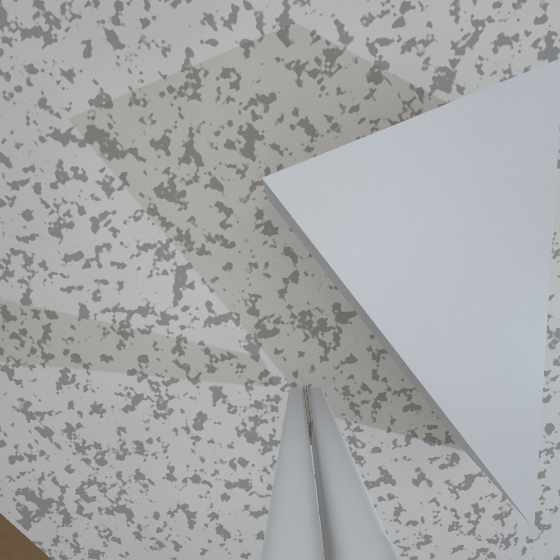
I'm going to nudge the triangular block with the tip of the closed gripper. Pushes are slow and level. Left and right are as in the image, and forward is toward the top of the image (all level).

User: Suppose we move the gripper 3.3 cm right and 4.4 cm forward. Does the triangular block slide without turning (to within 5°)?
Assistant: Yes

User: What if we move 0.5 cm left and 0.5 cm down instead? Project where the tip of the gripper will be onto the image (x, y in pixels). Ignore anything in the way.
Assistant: [291, 389]
